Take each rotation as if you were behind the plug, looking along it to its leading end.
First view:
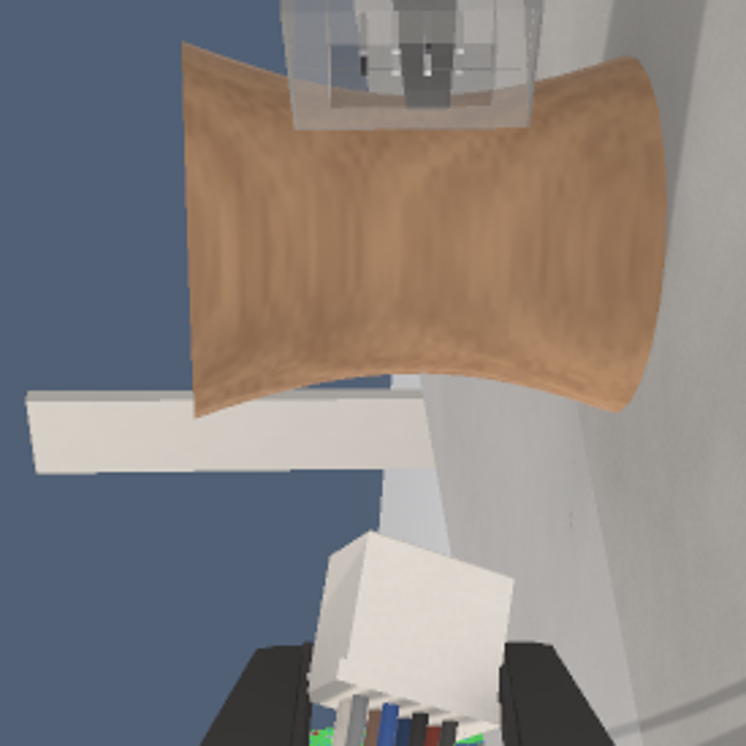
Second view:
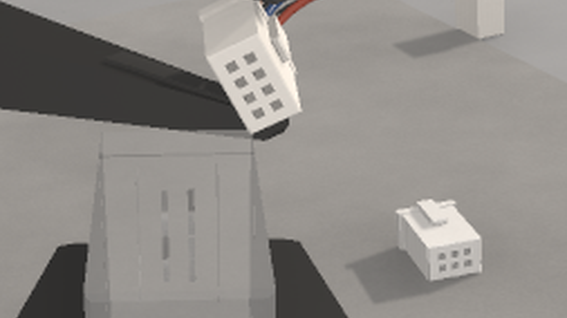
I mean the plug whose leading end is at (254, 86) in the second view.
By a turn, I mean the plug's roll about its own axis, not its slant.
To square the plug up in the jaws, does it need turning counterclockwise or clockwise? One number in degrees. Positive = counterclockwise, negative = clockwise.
27
